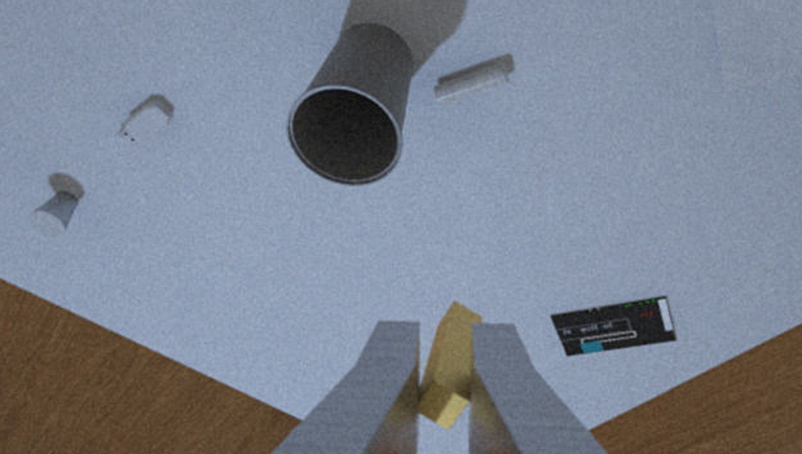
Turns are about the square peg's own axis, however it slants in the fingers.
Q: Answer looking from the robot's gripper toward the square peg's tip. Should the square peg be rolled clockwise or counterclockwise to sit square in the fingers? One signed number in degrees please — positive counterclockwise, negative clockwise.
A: 29.2

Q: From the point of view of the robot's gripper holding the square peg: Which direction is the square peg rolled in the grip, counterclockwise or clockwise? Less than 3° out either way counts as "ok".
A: clockwise

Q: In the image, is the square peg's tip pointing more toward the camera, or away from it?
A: away

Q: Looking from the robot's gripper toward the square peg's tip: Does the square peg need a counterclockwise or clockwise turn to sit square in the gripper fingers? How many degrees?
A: counterclockwise, 29.2°

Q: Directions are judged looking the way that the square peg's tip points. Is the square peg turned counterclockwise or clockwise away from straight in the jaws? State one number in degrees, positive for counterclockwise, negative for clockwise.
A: -29.2
